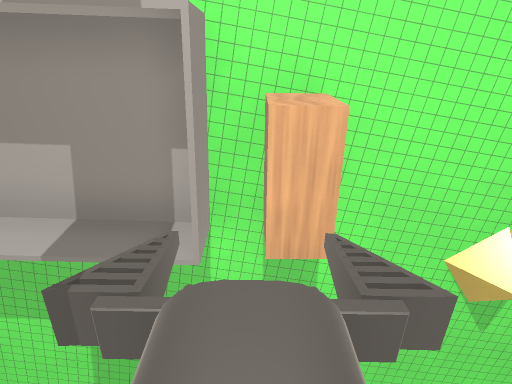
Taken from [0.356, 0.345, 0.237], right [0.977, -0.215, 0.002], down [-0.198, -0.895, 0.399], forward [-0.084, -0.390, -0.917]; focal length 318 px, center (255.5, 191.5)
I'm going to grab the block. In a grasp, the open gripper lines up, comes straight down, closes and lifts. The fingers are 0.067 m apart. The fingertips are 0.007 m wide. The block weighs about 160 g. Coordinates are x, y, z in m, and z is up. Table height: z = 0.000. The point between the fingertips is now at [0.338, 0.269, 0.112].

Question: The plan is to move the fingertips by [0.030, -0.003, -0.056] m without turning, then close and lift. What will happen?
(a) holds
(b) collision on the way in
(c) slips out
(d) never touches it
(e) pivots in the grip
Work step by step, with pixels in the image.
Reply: Open fingertips: [247, 184] and [356, 186]
Their height above the table: 0.056 m
Way in: clear.
The fingers overlap it by 0.004 m from their tips.
Width at the pads: 0.043 m
Once gripped, the pads press on it head-on.
Weight: about 160 g
Center of mass: [297, 173], 0.003 m horizontally from the middle of where it's gripped
The pads can hold that.
Answer: a
